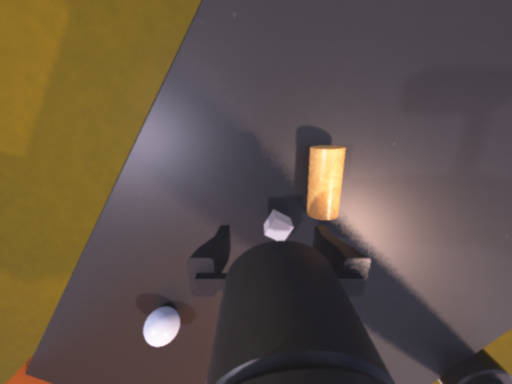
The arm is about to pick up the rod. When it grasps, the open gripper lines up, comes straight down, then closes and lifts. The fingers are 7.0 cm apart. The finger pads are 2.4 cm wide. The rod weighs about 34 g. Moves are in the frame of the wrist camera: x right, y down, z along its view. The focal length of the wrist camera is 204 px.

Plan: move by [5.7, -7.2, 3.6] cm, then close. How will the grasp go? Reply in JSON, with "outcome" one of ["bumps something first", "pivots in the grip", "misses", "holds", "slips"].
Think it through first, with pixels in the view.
Open fingertips: [290, 159] and [359, 159]
Their height above the table: 0.9 cm
Way in: clear.
The fingers overlap it by 2.3 cm from their tips.
Width at the pads: 3.2 cm
Once gripped, the pads press on it head-on.
Weight: about 34 g
Center of mass: [324, 182], 2.3 cm horizontally from the middle of where it's gripped
The pads can hold that.
Answer: {"outcome": "holds"}
